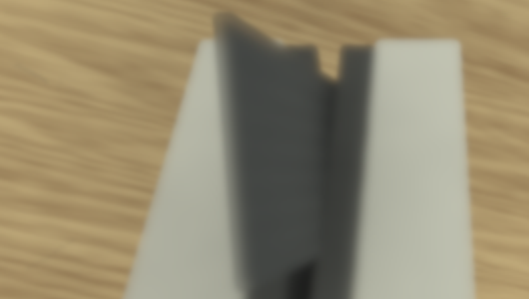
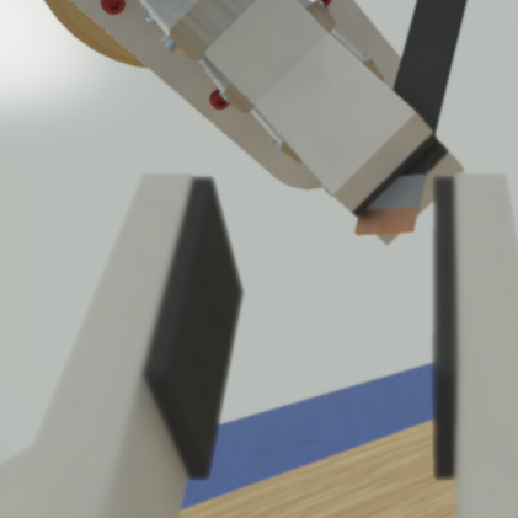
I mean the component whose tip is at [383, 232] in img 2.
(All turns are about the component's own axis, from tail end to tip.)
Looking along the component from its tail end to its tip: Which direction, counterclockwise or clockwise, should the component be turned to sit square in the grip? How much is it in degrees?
clockwise, 4°
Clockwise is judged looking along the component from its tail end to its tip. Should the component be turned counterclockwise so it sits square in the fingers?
no
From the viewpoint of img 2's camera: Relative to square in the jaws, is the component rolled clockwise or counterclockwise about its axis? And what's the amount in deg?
clockwise, 4°
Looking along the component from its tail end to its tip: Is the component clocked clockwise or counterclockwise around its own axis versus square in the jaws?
counterclockwise
